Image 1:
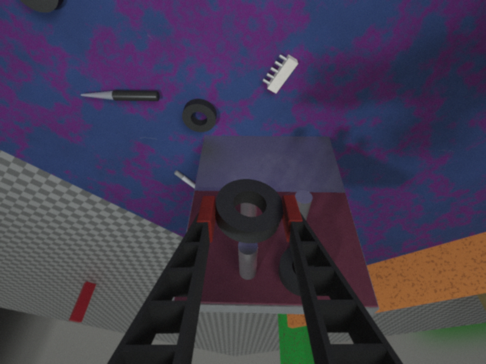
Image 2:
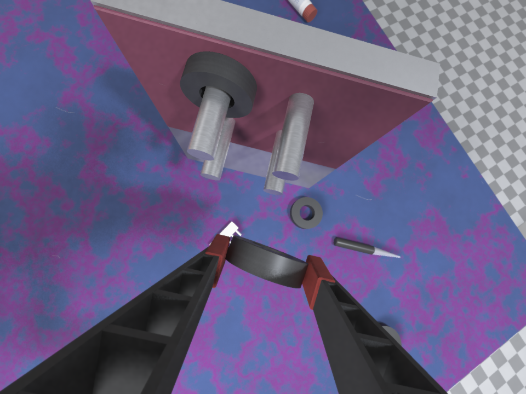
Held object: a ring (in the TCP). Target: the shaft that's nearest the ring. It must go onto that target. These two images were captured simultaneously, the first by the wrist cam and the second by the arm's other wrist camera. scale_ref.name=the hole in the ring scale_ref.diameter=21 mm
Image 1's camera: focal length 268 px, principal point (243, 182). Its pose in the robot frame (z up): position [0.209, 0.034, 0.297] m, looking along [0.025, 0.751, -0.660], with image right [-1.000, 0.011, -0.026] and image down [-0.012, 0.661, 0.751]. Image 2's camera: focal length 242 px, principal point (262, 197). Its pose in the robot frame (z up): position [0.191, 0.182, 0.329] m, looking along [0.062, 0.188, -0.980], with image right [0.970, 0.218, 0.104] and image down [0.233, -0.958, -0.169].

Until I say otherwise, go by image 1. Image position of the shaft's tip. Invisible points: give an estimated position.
(247, 245)

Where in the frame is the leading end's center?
(247, 215)

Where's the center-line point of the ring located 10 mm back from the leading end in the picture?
(249, 205)

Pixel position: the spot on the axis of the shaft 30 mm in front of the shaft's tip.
(248, 224)

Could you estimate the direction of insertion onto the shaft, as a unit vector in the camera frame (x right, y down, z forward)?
[0.01, 0.66, 0.75]

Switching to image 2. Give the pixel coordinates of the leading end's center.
(270, 248)

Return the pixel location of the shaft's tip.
(285, 176)

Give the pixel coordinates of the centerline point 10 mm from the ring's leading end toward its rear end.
(264, 266)

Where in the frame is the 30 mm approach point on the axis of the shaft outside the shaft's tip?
(274, 227)

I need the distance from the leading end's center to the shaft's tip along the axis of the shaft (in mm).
41.7

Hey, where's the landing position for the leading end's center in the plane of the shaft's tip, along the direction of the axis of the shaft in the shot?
(286, 176)

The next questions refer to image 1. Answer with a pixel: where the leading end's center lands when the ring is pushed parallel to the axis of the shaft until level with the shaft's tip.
(247, 245)

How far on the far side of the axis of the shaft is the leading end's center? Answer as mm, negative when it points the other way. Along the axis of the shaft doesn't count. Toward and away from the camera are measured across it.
0.0

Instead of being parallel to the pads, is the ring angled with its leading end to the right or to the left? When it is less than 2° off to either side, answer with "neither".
Left

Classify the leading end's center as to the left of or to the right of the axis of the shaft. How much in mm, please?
0.4 mm left

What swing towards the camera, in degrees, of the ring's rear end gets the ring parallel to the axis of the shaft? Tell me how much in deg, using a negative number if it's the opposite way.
3

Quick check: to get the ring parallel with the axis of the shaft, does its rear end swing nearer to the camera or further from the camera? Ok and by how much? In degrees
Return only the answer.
3° nearer

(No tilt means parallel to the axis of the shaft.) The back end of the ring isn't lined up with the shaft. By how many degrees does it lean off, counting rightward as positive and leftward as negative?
+8°

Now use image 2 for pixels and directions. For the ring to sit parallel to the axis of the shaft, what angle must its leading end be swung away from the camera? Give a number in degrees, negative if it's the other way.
2
